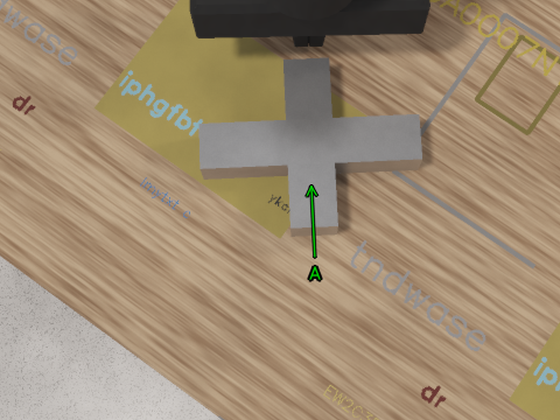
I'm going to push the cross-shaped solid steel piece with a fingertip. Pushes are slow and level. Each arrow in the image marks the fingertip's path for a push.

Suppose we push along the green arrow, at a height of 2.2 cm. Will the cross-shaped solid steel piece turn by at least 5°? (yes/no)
no
